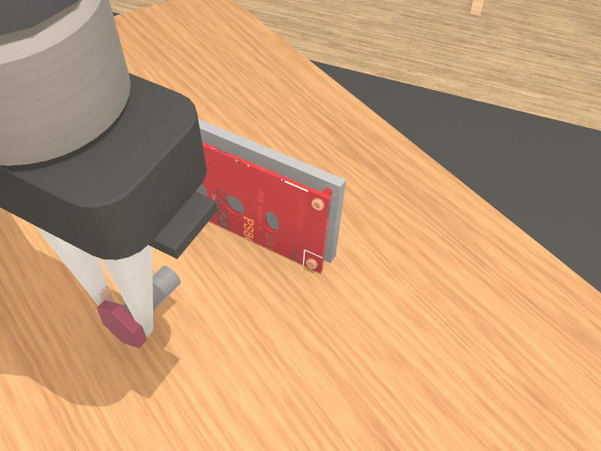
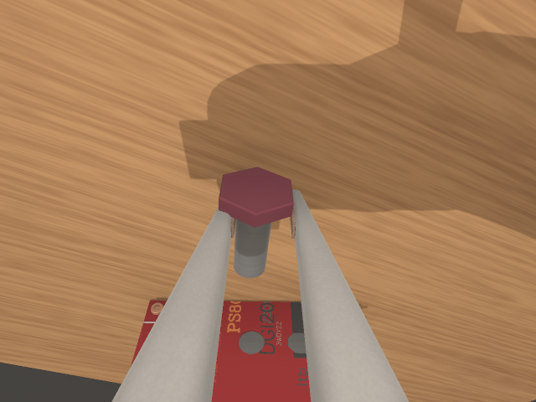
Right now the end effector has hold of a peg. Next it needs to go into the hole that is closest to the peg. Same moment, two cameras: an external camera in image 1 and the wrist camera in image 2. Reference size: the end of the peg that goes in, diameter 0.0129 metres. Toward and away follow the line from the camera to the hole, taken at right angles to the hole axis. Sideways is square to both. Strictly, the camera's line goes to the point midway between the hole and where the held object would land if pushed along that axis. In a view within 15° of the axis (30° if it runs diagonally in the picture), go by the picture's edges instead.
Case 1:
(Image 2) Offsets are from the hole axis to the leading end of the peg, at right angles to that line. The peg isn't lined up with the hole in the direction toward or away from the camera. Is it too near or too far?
Too far
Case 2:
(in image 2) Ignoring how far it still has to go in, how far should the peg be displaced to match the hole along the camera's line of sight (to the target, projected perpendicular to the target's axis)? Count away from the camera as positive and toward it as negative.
-2.1 mm
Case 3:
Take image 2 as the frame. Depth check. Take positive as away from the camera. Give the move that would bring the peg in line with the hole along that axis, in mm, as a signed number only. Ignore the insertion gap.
-2.1
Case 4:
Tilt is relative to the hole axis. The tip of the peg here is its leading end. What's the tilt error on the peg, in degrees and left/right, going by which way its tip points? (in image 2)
4.9° left
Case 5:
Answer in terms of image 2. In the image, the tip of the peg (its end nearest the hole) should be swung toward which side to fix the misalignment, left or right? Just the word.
right
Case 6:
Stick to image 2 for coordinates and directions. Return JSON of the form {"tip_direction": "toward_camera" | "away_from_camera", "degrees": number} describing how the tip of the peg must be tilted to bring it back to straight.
{"tip_direction": "away_from_camera", "degrees": 4.1}
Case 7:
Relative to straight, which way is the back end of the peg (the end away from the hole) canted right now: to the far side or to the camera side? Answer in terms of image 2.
Far side
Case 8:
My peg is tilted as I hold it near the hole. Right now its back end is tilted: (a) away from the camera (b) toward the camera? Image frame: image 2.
a
